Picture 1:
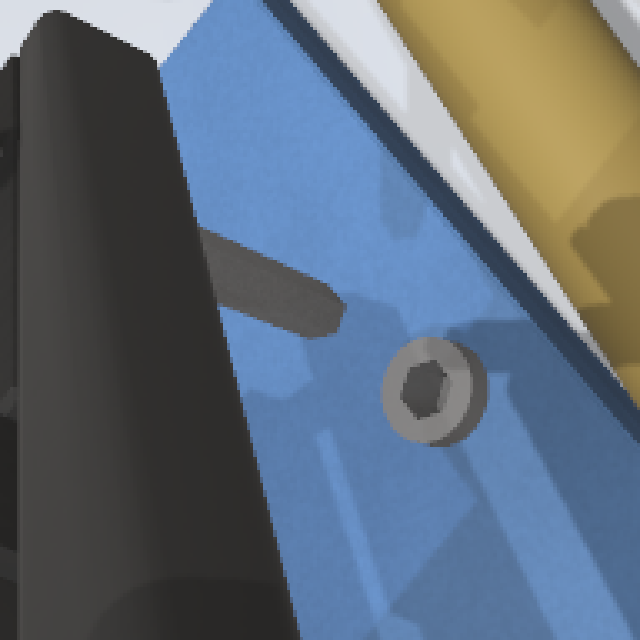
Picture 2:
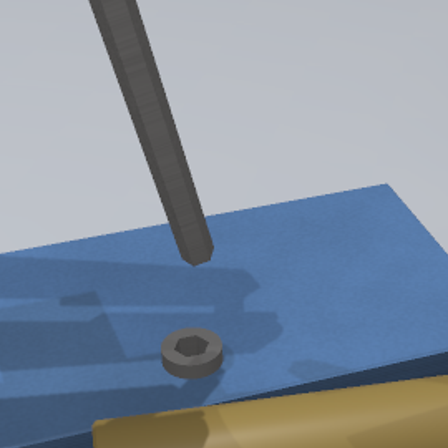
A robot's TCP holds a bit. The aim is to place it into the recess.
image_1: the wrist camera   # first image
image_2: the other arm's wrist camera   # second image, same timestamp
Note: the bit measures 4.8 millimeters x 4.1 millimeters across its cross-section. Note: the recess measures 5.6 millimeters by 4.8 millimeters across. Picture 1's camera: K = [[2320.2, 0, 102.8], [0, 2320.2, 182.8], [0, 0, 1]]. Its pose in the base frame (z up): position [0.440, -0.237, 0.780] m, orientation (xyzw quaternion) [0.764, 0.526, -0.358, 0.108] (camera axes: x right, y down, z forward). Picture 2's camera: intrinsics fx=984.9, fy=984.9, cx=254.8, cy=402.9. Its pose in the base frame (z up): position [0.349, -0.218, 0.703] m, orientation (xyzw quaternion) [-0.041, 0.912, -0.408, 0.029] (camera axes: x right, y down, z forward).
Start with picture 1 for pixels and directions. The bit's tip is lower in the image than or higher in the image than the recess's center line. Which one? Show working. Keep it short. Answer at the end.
Leading end at (320, 312), recess at (426, 389)
Gap along the axis ≈ 18.7 mm
Pushed straight in, it lands at (446, 348)
Its miss has a component of 44.5 px up in the image
Scale that way ≈ 11.32 px/mm
Offset = 44.5 / 11.32 = 3.9 mm
=> Higher
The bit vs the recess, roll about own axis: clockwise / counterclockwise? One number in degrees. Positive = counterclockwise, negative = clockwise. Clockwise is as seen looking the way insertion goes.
-2
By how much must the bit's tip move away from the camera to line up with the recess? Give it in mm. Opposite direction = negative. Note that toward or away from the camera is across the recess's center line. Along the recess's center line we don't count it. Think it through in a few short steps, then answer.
Picture 1: leading end at (320, 312), recess at (426, 389)
Picture 2: leading end at (198, 254), recess at (191, 346)
Let g be the gap along the axis, d the offset away from picture 1's camera, and s the offset downward in picture 1
s ≈ -3.9 mm
In picture 1 it looks 9.9 mm out along the axis: 0.57 g + 0.82 d + 0.01 s = 9.9
In picture 2 it looks 2.0 mm across the axis (right is positive): 0.73 d - 0.69 s = 2.0
Solving: g = 18.8 mm, d = -0.9 mm
=> 0.9
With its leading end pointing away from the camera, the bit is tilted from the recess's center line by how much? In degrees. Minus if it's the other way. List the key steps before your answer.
Leading end at (320, 312)
20 mm back along its center line: (230, 274)
If it were straight, that would be at (164, 267)
The difference has a component of 57.9 px closer to the camera
At about 9.99 px/mm, that's 57.9 / 9.99 = 5.8 mm
Its rear end leans asin(5.8 / 20) = 17° that way, so its leading end points farther from the camera
=> 17
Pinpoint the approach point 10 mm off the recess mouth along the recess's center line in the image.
(360, 372)
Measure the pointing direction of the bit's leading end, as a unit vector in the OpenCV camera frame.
[0.42, 0.19, 0.89]
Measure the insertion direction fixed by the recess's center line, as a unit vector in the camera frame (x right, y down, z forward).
[0.66, 0.21, 0.72]
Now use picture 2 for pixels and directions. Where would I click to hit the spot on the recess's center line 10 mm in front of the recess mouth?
(187, 292)
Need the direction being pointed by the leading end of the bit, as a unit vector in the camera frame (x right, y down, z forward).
[0.18, 0.55, 0.82]
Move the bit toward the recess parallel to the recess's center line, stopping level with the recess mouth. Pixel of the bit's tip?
(205, 359)
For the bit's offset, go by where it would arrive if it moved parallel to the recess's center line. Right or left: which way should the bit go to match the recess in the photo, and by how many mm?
Left, 2.0 mm
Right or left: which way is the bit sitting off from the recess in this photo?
right
